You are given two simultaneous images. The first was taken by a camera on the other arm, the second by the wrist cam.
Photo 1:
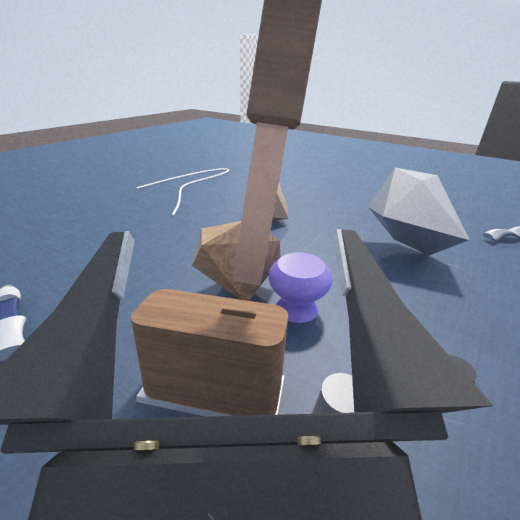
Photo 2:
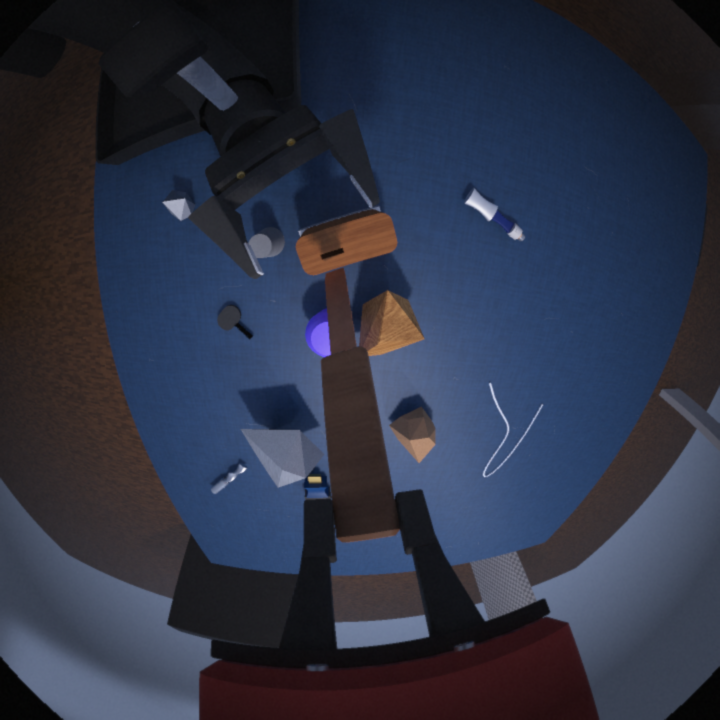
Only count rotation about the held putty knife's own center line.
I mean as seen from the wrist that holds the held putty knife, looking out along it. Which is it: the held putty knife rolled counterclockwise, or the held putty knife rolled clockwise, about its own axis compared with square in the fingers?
Counterclockwise
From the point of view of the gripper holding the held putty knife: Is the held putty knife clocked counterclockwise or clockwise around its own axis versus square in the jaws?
Counterclockwise
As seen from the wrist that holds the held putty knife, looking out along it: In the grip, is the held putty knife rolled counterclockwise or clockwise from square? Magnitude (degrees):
19 degrees counterclockwise
